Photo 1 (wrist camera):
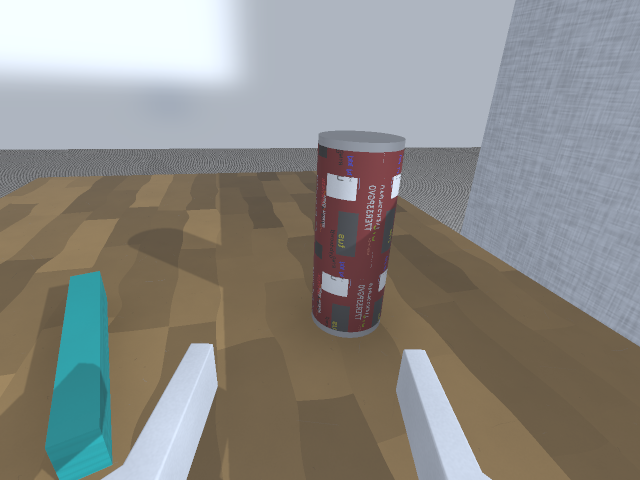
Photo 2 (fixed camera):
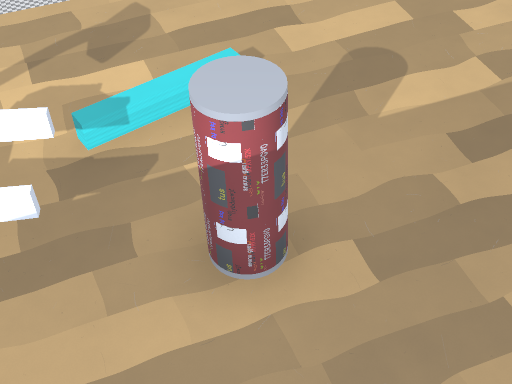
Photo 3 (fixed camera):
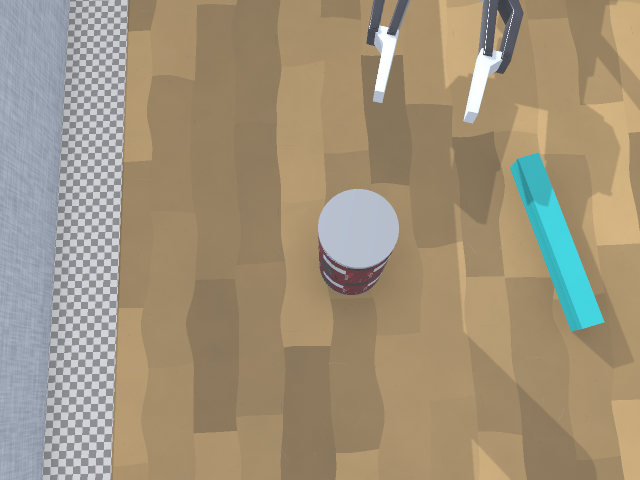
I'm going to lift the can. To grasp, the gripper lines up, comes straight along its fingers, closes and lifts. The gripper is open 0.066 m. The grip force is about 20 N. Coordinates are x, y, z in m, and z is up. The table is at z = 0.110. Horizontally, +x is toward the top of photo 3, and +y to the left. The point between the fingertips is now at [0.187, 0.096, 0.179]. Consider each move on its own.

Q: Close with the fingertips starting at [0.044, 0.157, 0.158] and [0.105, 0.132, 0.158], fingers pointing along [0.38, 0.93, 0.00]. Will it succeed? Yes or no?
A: Yes

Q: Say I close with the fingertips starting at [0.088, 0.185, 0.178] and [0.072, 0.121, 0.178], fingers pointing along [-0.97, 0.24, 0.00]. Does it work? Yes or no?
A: Yes

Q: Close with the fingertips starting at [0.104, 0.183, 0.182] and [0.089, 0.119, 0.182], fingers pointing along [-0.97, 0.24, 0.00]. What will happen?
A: It slips out as the fingers close.

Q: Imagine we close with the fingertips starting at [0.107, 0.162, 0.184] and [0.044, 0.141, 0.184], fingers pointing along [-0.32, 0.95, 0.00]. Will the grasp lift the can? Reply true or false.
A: true

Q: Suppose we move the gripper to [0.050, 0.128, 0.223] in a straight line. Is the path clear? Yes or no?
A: No

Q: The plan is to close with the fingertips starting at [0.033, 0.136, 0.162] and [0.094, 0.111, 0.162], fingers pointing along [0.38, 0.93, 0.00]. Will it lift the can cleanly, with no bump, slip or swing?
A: No.
